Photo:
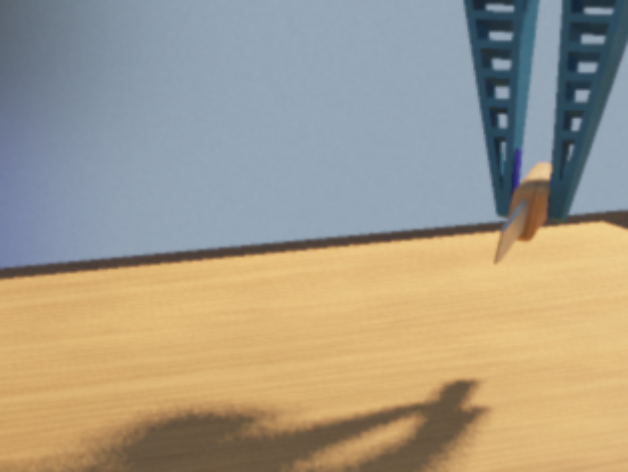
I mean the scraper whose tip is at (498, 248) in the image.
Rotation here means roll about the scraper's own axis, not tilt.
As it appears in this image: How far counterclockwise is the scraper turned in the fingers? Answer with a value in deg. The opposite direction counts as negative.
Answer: -12.2
